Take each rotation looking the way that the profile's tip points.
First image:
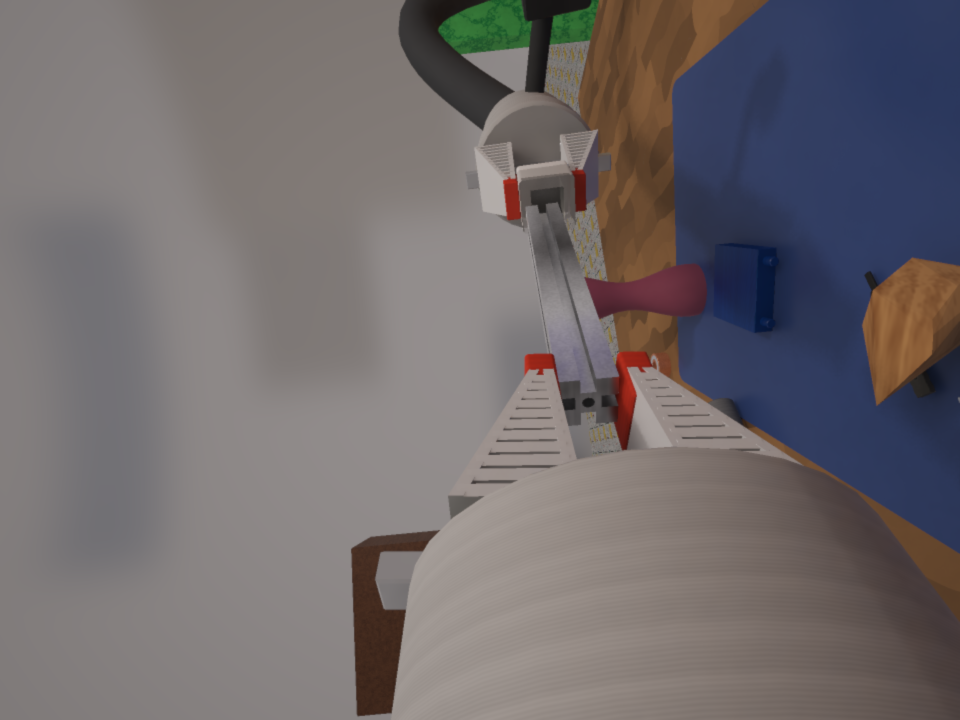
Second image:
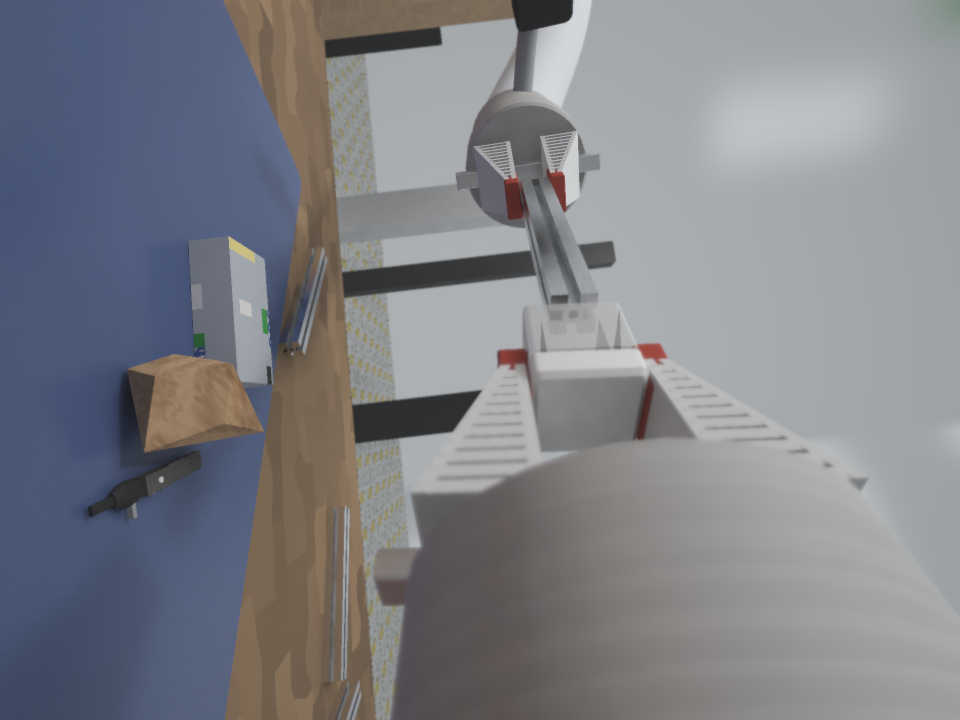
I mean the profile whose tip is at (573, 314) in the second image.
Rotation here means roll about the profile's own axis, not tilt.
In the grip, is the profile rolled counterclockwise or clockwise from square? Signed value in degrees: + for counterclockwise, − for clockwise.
5.2
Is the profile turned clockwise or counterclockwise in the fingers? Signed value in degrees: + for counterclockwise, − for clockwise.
5.2
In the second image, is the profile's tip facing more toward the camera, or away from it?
Toward
